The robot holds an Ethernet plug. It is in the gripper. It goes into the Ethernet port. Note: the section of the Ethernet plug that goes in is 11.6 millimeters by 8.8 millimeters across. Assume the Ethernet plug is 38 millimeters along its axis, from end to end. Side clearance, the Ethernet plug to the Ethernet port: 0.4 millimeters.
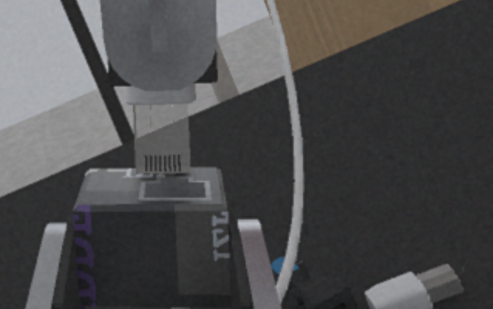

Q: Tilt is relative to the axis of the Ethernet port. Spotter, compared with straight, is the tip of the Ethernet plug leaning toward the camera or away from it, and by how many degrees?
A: Toward the camera, 9°

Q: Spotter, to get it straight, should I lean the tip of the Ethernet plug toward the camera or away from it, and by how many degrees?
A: Away from the camera, 9°

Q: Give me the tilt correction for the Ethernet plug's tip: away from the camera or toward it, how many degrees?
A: Away from the camera, 9°

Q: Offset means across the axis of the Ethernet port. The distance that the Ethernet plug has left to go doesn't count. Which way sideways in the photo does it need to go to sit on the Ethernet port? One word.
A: right

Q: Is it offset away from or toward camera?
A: Away

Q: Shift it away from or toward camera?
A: Toward

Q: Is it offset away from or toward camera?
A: Away
